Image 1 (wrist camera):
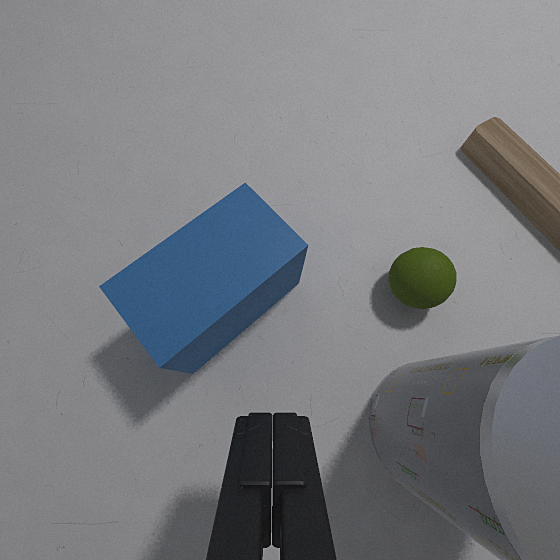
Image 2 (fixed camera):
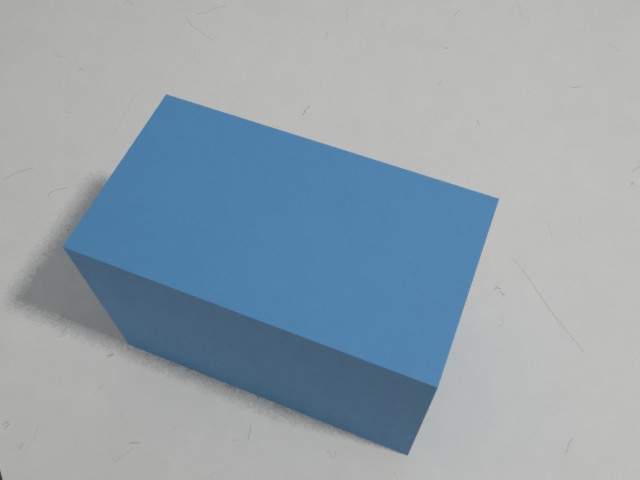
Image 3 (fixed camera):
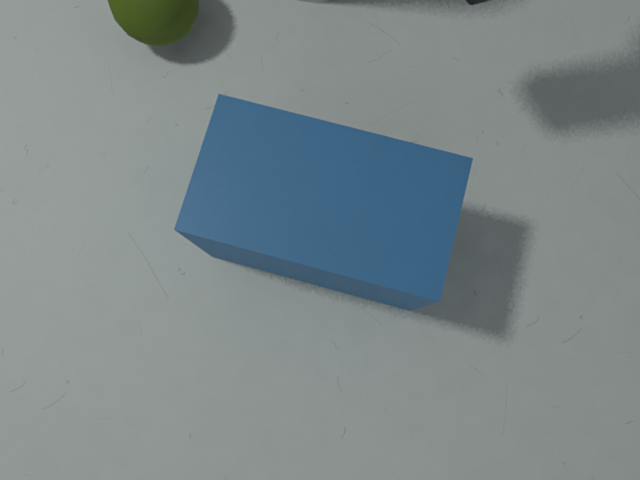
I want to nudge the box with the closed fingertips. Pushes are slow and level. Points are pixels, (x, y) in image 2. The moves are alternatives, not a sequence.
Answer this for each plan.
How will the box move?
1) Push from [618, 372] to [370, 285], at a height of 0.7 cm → It slides, and turns counterclockwise by about 10° (seen from above).
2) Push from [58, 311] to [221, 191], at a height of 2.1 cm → It slides, and turns clockwise by about 35° (seen from above).
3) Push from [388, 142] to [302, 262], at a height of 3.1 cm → It slides along with almost no turn.
